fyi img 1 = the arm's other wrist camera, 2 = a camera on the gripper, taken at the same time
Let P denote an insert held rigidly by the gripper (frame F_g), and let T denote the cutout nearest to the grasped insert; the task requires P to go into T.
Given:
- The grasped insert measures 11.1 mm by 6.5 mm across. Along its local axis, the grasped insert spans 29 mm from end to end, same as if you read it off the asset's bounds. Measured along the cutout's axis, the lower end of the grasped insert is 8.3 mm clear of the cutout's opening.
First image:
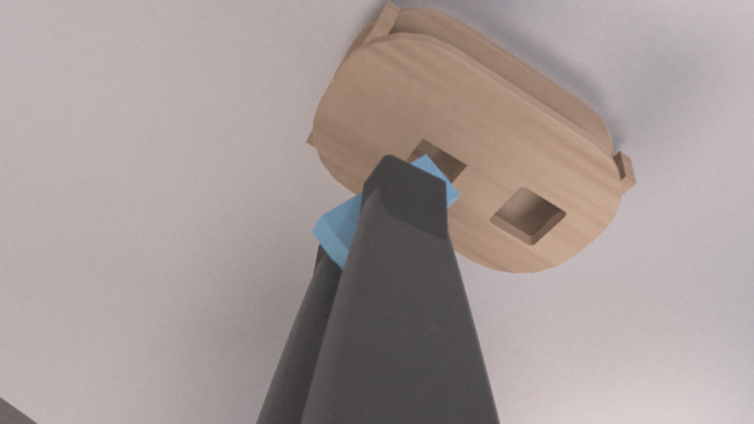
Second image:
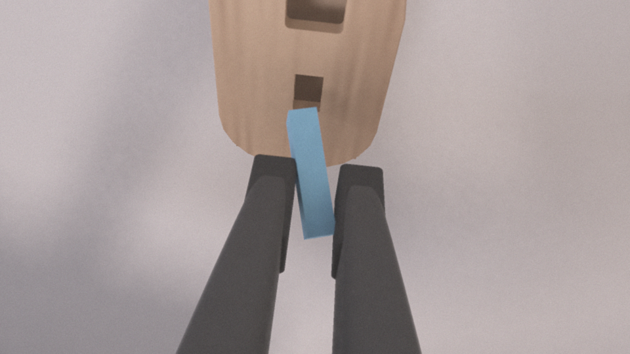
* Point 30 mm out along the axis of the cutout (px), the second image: (296, 188)
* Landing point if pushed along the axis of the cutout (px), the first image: (440, 160)
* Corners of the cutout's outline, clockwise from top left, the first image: (422, 138), (467, 165), (449, 186), (405, 160)
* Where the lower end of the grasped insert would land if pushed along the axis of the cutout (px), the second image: (303, 92)
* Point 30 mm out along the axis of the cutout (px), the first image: (418, 252)
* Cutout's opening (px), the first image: (436, 162)
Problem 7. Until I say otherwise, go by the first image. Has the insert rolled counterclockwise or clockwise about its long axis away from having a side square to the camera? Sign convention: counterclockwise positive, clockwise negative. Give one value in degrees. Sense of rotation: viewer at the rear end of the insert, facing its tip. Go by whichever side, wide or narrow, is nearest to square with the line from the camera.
11
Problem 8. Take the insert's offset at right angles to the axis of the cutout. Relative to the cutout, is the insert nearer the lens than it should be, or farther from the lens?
Nearer
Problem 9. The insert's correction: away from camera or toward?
Away from the camera.
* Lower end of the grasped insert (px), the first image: (436, 182)
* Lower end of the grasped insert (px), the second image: (300, 115)
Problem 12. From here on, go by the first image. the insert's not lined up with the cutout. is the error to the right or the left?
to the right
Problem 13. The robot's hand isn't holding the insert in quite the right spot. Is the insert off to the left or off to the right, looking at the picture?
It's off to the right.
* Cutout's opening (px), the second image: (307, 93)
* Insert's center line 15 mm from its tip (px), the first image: (387, 213)
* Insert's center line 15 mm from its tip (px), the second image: (310, 176)
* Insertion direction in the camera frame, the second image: [0.07, -0.77, 0.63]
